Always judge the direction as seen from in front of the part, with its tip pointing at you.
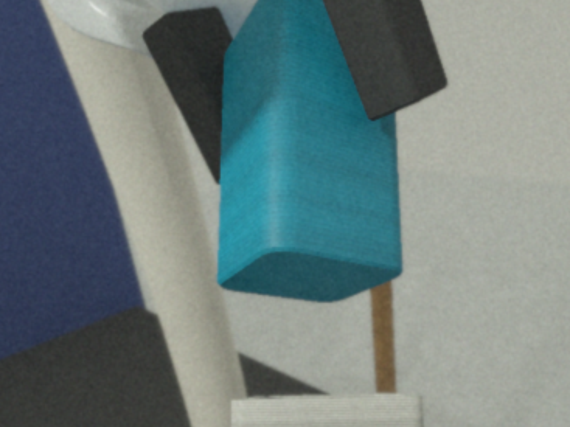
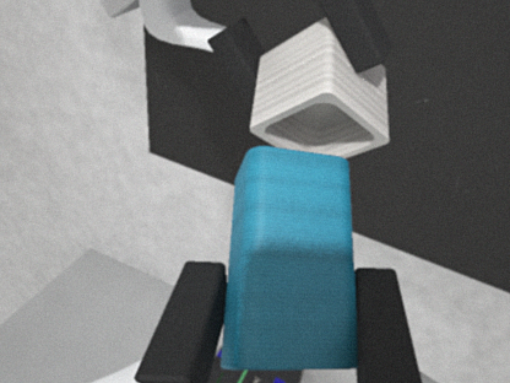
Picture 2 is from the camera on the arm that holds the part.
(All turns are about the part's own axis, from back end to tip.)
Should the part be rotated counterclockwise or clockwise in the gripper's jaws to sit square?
Clockwise
